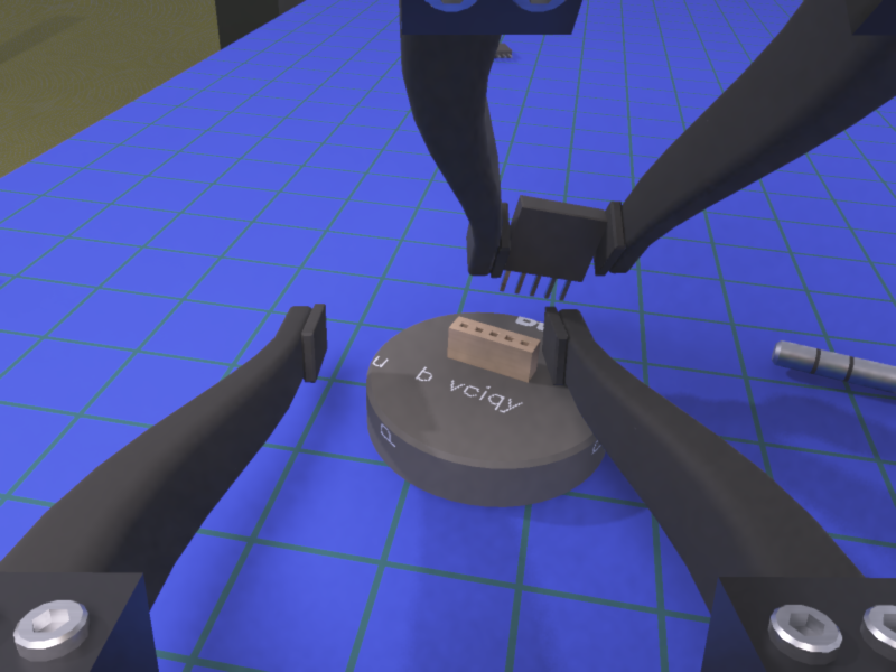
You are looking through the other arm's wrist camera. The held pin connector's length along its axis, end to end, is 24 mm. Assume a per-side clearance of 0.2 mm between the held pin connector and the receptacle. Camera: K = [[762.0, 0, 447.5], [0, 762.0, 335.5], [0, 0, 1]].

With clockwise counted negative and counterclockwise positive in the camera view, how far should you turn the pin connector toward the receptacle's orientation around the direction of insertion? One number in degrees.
-28.0°
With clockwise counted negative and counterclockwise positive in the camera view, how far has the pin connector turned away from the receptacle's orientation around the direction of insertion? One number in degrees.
+28.0°
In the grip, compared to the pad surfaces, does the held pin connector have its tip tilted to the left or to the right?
left
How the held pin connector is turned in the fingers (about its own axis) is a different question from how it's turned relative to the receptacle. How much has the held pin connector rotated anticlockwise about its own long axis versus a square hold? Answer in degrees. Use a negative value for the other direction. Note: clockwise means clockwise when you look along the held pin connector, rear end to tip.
-1.5
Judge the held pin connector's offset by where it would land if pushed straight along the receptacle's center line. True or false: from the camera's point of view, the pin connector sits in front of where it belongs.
False
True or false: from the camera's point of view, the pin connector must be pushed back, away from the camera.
False
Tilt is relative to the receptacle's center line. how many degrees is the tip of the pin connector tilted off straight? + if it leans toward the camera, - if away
-6.3°
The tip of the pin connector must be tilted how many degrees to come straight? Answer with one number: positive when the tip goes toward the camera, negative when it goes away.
+6.3°
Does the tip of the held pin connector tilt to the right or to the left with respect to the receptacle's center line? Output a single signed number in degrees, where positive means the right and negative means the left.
-10.8
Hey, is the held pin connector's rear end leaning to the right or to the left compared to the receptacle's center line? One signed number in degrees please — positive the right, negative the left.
10.8
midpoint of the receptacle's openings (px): (494,333)
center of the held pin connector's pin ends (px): (531,294)
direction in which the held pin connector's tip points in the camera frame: [-0.22, 0.72, 0.65]
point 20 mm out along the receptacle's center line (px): (502,251)
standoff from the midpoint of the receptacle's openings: 0.3 cm
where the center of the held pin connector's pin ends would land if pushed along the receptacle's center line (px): (529,307)
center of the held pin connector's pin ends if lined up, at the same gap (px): (495,321)
